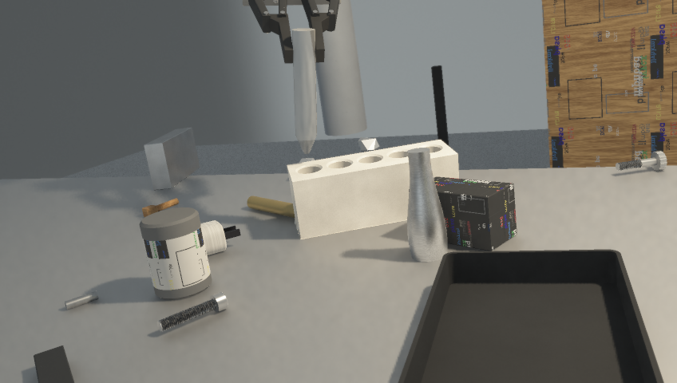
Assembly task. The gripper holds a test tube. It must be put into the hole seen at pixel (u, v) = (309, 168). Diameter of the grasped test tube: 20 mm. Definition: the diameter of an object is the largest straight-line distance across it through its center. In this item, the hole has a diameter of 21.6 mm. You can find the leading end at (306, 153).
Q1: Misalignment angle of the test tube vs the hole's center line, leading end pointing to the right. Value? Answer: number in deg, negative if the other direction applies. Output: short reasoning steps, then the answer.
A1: Leading end at (306, 153)
50 mm back along its center line: (305, 100)
If it were straight, that would be at (299, 100)
The difference has a component of 6.0 px to the right
At about 1.11 px/mm, that's 6.0 / 1.11 = 5.4 mm
Its rear end leans asin(5.4 / 50) = 6° that way, so its leading end points to the left
Answer: -6

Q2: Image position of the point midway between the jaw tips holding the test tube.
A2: (304, 56)

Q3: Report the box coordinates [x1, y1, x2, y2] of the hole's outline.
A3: [297, 164, 320, 173]

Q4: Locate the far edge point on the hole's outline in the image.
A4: (308, 165)

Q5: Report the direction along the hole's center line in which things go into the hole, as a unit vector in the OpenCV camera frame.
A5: [0.12, 0.92, 0.36]

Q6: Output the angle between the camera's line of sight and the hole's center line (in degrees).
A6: 71°

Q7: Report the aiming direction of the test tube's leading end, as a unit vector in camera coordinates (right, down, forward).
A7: [0.01, 0.93, 0.36]

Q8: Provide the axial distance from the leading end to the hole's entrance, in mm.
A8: 10.0 mm

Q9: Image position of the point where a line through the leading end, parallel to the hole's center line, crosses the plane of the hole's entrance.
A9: (308, 163)

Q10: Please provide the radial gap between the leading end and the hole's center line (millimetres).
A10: 16.4 mm
